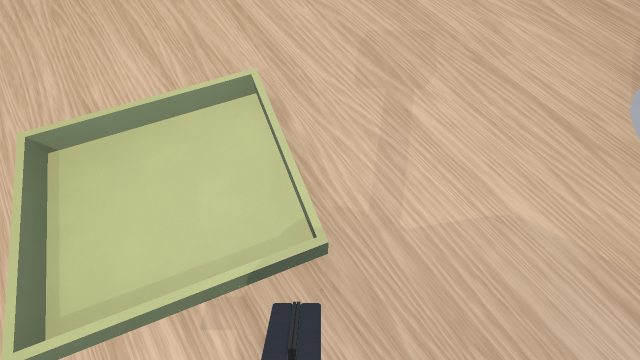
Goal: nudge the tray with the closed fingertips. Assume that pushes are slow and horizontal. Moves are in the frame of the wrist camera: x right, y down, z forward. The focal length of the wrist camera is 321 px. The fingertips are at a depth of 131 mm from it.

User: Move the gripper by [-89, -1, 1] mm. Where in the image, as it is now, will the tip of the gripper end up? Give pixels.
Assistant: [81, 319]

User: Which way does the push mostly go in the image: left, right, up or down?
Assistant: left

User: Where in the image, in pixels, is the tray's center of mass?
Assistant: [170, 194]

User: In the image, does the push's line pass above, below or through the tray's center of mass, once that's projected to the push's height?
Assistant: Below it

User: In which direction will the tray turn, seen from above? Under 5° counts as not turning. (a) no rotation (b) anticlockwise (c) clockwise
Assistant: c

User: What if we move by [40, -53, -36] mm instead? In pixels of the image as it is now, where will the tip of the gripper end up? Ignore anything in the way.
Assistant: [423, 200]
